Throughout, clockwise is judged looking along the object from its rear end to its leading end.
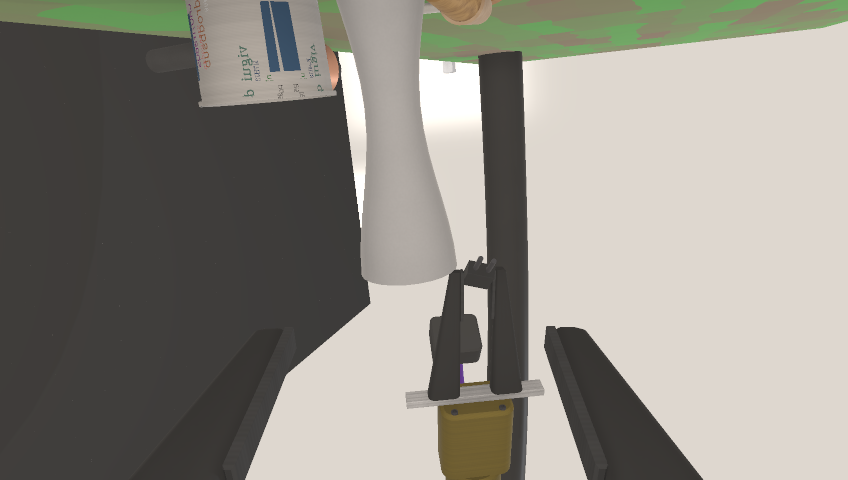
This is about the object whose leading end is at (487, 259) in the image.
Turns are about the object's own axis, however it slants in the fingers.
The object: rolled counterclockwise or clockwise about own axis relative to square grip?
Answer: Counterclockwise
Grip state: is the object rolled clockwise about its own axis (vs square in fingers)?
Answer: No
